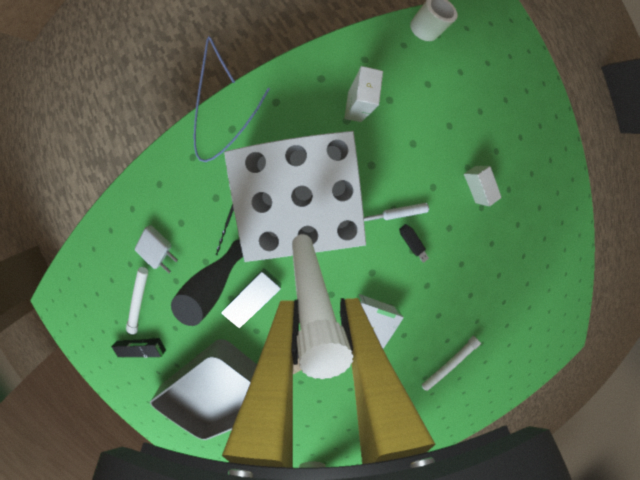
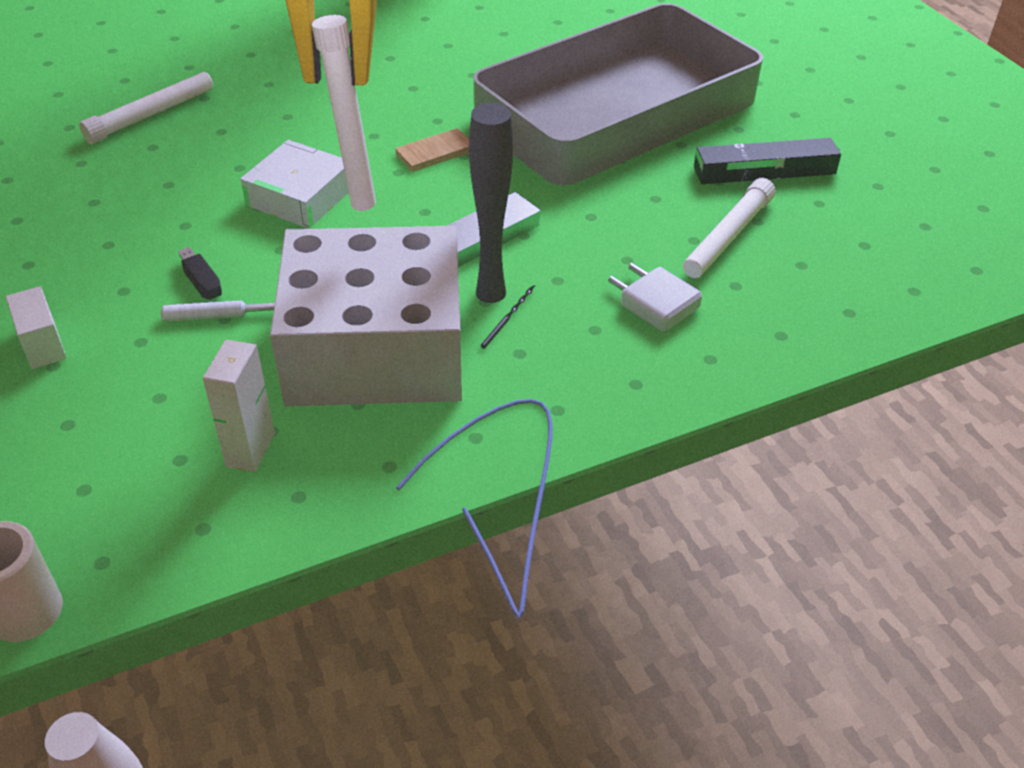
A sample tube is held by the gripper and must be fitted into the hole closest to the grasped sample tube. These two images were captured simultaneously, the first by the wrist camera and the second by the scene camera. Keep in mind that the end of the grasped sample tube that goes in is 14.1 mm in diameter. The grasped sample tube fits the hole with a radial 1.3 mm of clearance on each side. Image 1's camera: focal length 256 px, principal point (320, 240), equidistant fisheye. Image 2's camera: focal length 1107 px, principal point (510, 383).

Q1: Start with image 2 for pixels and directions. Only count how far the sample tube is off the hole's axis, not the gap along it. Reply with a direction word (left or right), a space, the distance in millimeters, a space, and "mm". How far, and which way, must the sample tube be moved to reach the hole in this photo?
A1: left 3 mm
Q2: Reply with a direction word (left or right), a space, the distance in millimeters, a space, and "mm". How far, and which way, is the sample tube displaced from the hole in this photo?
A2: right 3 mm
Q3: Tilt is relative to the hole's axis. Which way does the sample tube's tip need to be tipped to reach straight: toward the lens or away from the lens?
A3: Away from the lens, by 7°.
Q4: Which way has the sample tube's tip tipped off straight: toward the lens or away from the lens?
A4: Toward the lens, by 7°.
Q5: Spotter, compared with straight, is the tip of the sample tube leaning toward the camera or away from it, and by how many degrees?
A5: Toward the camera, 7°
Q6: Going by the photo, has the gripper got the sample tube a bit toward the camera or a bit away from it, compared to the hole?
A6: A bit toward the camera, 3 mm.
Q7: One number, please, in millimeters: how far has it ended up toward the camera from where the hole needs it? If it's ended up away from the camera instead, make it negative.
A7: +3 mm
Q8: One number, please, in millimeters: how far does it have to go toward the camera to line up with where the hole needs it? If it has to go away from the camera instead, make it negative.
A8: -3 mm
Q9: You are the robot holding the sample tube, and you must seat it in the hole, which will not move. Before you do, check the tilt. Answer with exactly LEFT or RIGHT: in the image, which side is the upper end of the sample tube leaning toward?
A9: LEFT
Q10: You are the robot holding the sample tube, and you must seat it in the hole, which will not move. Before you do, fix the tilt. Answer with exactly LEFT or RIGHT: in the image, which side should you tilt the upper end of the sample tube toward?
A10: RIGHT
